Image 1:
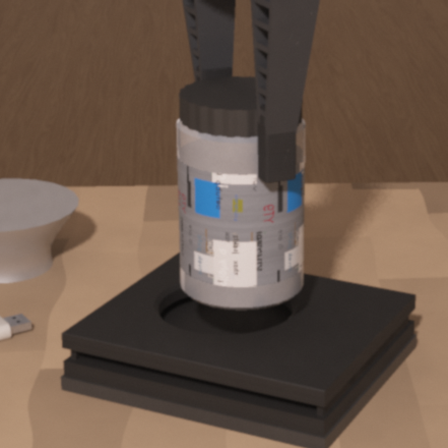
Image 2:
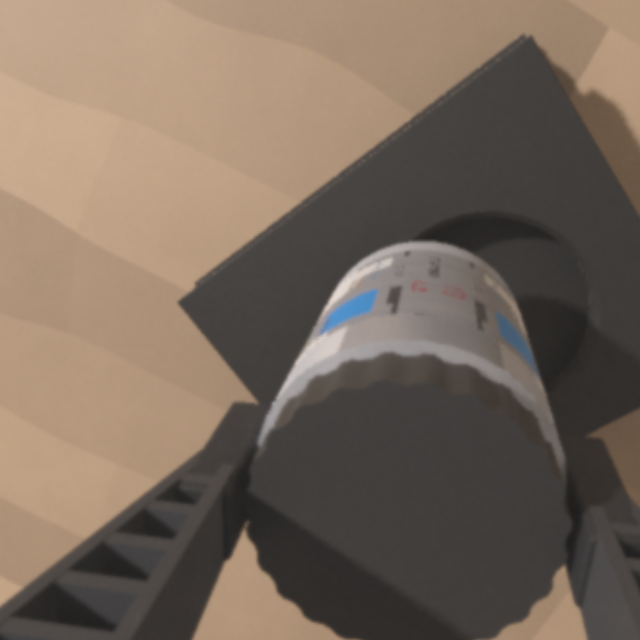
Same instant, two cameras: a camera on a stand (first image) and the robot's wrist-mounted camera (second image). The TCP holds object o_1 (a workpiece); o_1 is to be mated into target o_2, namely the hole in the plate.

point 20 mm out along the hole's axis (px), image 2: (487, 346)
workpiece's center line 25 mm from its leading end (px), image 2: (417, 369)

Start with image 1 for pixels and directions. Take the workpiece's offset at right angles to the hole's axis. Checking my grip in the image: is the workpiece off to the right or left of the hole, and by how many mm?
Right, 7.7 mm

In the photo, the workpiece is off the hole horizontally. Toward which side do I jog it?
The left side
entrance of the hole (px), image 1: (226, 303)
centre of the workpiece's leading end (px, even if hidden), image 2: (420, 336)
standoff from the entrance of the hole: 17.0 mm

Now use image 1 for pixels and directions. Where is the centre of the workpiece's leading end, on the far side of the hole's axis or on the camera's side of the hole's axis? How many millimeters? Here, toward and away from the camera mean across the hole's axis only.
17.6 mm to the camera's side

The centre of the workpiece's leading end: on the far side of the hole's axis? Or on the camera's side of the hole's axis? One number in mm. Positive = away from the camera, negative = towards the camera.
-17.6

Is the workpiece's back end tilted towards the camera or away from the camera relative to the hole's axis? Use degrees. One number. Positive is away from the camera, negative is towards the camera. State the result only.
-0.4

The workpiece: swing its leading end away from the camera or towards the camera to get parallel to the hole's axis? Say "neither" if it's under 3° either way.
neither
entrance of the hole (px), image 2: (483, 323)
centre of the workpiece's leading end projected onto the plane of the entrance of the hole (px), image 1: (242, 318)
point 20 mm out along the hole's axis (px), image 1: (225, 265)
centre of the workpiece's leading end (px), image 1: (242, 285)
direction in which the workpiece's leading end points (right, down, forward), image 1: [-0.03, 0.91, 0.42]
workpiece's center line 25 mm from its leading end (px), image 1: (241, 236)

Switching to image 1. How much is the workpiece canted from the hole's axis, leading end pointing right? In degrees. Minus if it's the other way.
-0.2
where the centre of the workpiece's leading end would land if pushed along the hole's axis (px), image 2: (422, 318)
